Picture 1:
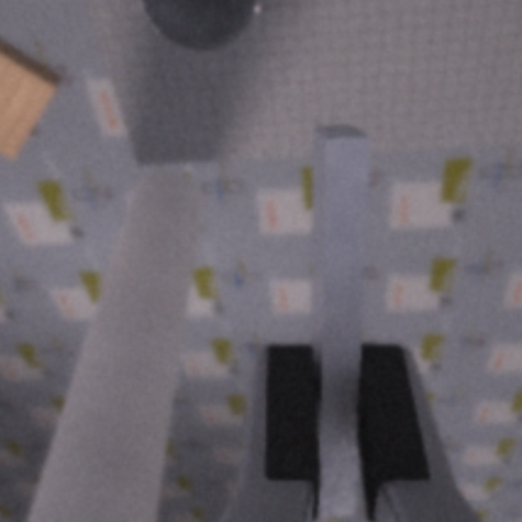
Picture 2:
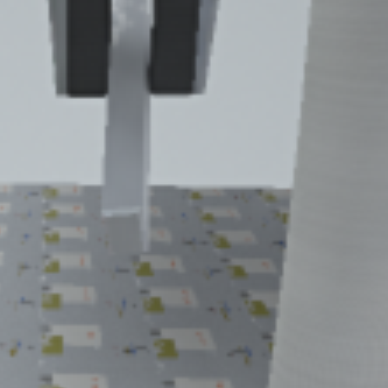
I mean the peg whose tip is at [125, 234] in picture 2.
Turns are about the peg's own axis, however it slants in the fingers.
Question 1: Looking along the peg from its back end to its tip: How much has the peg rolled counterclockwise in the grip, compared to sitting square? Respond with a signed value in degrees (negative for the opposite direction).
-8
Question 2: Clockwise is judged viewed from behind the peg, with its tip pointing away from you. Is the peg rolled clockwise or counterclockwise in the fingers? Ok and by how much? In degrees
Clockwise, 8°
